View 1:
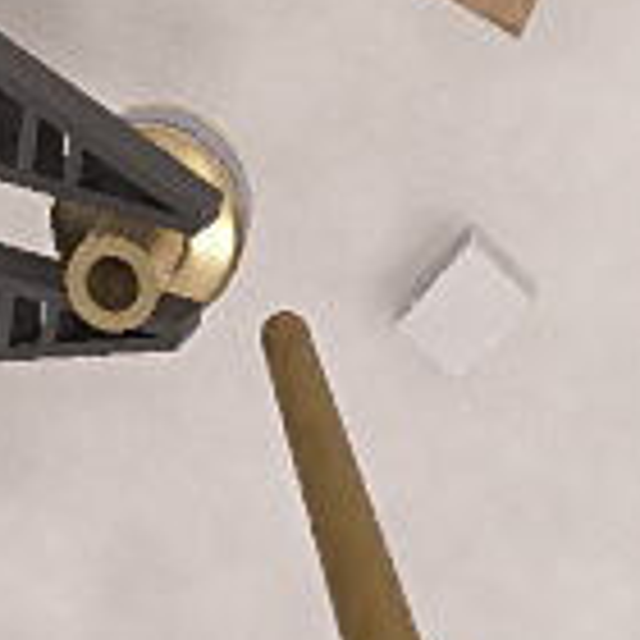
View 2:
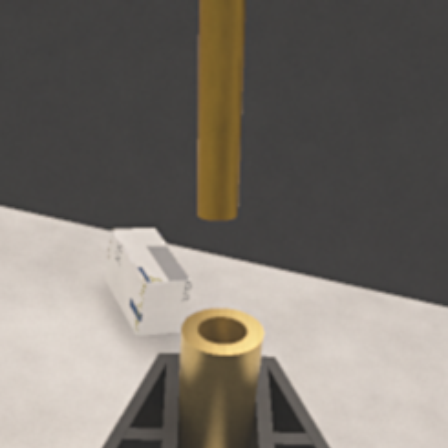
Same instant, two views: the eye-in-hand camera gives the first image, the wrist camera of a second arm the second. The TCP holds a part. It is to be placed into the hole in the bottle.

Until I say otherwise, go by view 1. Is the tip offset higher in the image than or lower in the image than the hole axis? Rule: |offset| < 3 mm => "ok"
lower
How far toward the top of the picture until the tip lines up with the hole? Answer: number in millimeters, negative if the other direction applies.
5.1
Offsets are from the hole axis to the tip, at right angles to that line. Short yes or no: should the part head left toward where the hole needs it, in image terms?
Yes
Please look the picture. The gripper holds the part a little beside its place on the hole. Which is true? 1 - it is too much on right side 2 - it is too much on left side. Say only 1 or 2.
1
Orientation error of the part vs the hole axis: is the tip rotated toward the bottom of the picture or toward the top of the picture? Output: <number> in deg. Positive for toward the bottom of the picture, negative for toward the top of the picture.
0
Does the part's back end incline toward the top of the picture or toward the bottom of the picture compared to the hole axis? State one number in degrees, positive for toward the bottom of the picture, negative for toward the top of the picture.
0
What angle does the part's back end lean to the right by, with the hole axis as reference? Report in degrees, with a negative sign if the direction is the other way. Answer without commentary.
8
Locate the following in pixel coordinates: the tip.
(285, 336)
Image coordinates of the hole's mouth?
(112, 284)
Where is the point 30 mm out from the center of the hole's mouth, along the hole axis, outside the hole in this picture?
(75, 343)
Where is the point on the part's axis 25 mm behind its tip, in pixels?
(302, 391)
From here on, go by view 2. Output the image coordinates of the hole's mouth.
(222, 330)
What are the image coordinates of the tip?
(217, 214)
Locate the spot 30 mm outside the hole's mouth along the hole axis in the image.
(239, 116)
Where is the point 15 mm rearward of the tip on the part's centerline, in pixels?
(219, 115)
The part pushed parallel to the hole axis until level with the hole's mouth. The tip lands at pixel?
(215, 251)
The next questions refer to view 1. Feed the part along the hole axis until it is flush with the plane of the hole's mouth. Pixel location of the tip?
(288, 324)
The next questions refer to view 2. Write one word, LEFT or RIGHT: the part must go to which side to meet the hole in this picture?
RIGHT
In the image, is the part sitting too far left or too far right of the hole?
Left
